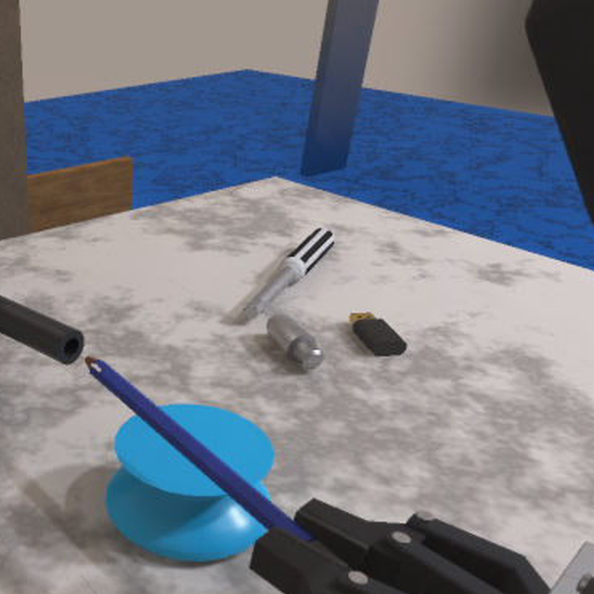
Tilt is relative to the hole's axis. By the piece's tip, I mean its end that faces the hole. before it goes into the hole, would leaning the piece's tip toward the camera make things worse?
no
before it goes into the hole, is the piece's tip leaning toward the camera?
no
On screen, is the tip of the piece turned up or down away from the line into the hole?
up
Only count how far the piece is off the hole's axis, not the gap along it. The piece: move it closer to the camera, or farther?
Farther
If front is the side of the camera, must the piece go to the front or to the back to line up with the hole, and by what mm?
To the back, 5 mm.
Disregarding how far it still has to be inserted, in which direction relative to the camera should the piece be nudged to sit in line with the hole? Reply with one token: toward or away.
away
